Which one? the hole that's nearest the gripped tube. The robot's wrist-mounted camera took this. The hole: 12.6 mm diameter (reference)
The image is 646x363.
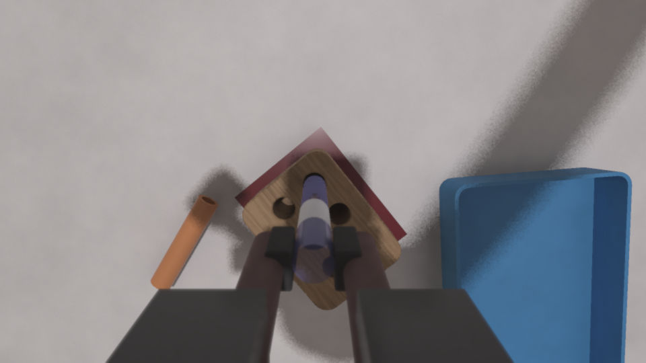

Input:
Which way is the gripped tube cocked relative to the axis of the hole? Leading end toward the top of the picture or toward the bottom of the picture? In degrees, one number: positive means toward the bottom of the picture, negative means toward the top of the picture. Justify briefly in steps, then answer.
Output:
Leading end at (314, 186)
50 mm back along its center line: (314, 217)
If it were straight, that would be at (313, 206)
The difference has a component of 11.0 px toward the bottom of the picture
At about 2.62 px/mm, that's 11.0 / 2.62 = 4.2 mm
Its back end leans asin(4.2 / 50) = 5° that way, so its leading end points toward the top of the picture
=> -5
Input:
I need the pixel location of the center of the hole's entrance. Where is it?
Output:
(314, 184)
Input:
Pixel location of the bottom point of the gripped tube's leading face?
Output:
(314, 195)
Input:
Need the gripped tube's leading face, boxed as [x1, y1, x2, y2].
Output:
[304, 176, 324, 195]
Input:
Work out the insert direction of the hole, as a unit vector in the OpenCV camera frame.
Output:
[0.00, -0.14, 0.99]
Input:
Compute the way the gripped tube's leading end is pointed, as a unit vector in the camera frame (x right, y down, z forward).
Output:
[-0.01, -0.22, 0.98]
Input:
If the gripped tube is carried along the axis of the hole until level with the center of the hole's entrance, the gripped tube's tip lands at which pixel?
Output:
(314, 182)
